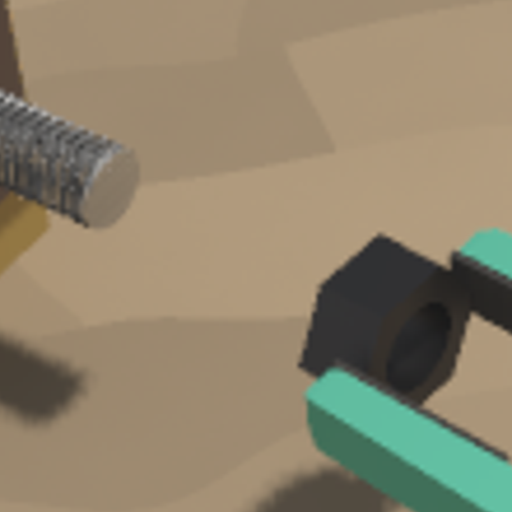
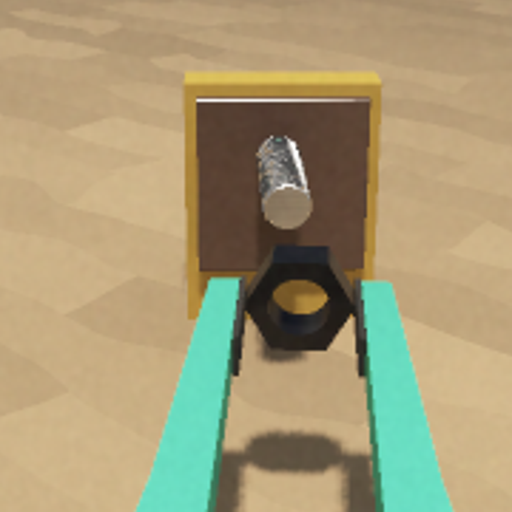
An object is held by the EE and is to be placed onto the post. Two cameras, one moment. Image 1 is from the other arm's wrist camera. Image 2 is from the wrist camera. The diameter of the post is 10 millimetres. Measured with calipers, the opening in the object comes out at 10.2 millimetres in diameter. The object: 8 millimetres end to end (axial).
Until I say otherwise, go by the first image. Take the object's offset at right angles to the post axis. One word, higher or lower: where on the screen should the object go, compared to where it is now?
higher
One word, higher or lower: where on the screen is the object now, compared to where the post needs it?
lower
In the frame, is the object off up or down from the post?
down
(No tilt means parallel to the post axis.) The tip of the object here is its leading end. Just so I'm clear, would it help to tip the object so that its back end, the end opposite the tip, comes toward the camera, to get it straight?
No
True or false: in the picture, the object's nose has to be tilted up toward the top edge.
False
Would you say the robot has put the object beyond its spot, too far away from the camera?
Yes
